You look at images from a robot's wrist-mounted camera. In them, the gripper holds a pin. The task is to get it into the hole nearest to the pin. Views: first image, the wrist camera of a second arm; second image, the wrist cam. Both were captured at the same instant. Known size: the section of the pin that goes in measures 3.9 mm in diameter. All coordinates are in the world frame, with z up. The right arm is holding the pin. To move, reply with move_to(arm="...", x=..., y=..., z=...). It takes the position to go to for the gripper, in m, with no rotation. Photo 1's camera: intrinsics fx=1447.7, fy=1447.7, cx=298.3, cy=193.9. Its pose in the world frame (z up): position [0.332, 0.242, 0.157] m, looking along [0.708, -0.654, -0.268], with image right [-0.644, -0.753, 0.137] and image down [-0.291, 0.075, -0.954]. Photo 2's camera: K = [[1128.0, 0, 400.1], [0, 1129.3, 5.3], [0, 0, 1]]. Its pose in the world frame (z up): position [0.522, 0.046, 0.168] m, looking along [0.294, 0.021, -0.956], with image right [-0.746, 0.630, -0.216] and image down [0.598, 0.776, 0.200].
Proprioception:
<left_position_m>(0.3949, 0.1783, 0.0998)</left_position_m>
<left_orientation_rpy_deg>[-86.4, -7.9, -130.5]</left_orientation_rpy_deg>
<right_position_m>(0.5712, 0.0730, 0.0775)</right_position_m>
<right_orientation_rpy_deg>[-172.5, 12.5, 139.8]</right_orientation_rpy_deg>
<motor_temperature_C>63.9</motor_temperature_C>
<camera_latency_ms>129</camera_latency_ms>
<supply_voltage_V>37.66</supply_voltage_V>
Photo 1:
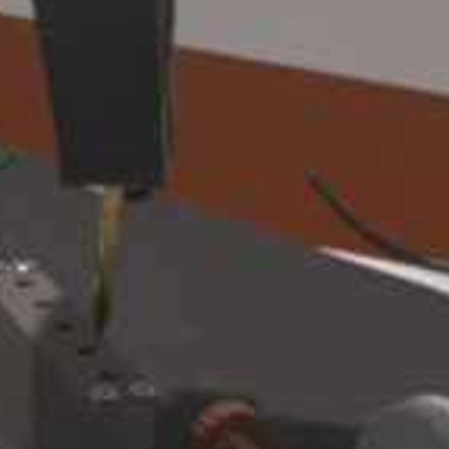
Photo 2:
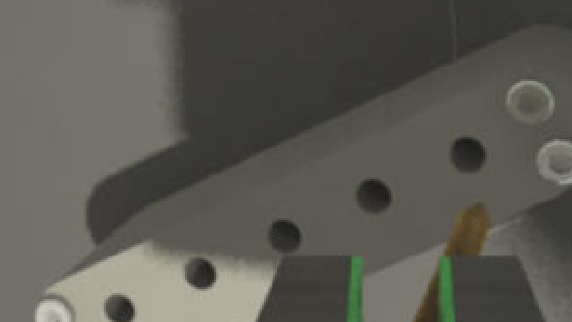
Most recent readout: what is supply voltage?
37.66 V
